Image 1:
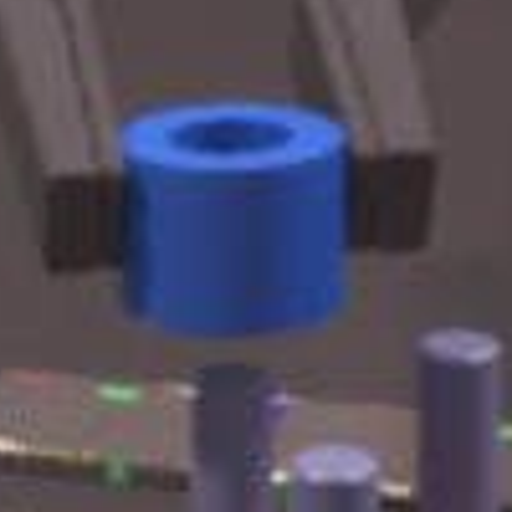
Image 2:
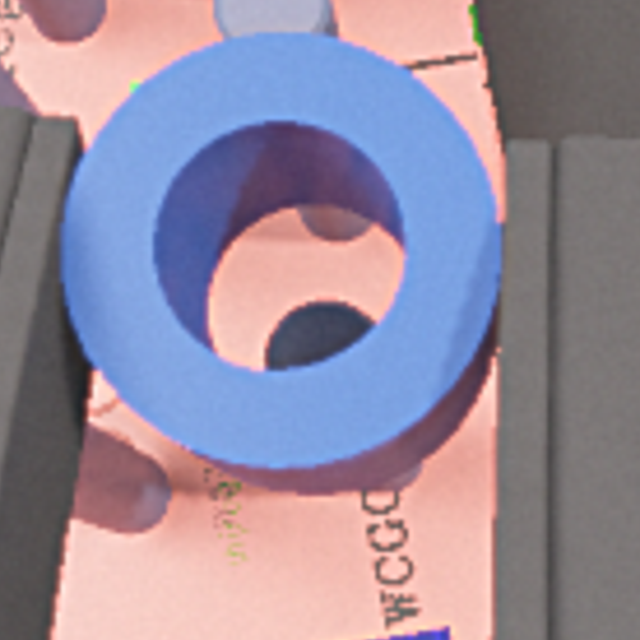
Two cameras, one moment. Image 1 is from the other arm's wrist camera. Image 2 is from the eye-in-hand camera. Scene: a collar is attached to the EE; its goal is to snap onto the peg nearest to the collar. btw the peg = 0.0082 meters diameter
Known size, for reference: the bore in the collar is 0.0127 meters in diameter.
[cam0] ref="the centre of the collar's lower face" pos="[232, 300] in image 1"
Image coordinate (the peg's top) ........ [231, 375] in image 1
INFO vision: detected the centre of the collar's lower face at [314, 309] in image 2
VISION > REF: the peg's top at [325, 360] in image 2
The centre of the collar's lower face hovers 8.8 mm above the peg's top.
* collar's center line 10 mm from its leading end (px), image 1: [230, 208]
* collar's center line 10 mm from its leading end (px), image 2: [295, 275]
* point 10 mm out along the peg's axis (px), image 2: [309, 333]
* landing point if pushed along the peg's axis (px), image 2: [328, 335]
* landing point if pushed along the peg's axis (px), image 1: [233, 381]
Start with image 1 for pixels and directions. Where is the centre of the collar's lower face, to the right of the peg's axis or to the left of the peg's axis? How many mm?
0 mm
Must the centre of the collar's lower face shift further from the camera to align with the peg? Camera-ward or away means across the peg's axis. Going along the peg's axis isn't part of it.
yes
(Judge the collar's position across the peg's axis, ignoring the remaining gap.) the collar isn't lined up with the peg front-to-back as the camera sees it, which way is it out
forward, toward the camera
